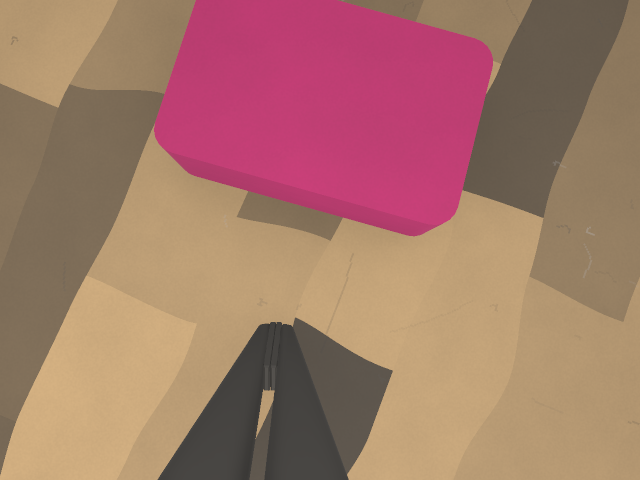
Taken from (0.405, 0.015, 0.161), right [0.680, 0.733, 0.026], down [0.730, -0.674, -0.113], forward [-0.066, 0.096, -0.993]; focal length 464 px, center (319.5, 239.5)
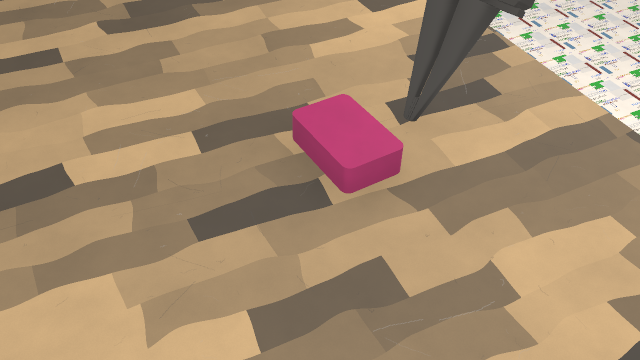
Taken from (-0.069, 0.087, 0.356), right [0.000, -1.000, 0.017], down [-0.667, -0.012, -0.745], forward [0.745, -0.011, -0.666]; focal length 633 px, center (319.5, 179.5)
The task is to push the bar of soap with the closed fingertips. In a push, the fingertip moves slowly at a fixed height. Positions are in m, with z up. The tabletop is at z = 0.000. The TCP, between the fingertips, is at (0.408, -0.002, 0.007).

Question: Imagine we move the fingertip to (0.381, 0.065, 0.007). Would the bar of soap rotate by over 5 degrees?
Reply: Yes
